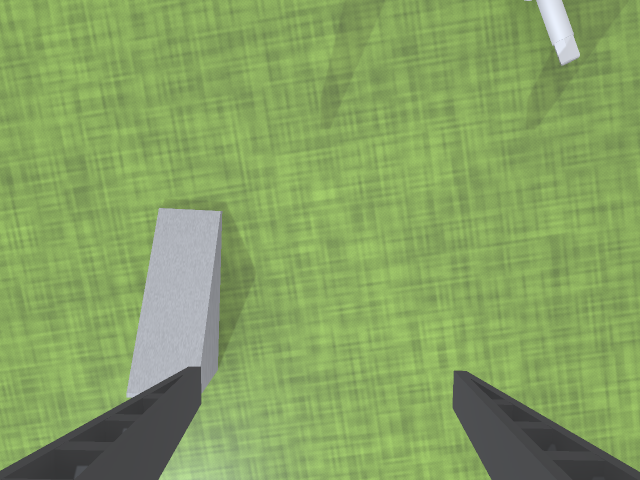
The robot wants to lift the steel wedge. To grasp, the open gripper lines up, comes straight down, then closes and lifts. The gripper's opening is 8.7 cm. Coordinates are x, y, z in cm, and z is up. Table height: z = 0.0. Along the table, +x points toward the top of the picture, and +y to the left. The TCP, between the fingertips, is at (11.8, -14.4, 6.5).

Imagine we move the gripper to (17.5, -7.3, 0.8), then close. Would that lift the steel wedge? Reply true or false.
false

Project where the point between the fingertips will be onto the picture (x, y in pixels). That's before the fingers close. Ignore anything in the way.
(181, 216)

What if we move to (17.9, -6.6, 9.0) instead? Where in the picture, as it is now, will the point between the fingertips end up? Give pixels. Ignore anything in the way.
(38, 210)
